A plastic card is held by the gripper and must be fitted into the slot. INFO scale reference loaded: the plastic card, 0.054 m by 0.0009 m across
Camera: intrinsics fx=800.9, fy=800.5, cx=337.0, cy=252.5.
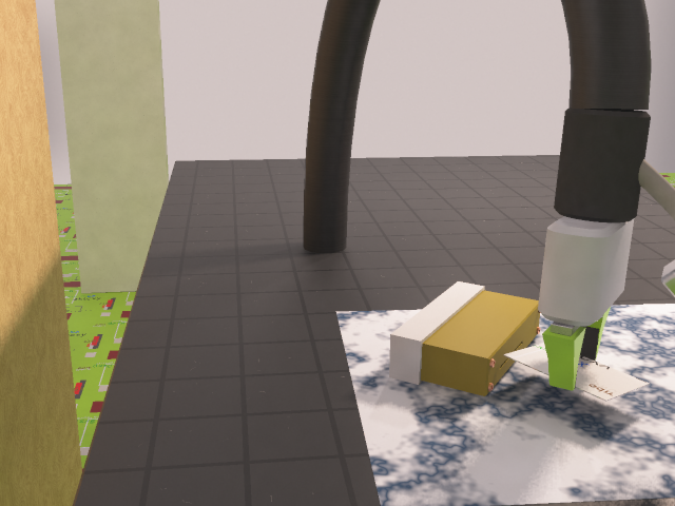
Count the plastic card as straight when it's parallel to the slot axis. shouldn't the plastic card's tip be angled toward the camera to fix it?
yes
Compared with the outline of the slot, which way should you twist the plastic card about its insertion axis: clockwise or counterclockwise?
Twist it counterclockwise.
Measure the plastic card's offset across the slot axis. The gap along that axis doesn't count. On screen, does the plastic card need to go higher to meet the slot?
No
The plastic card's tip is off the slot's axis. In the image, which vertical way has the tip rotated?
Up
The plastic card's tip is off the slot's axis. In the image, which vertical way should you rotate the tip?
Down
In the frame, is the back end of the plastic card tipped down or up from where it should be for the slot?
down
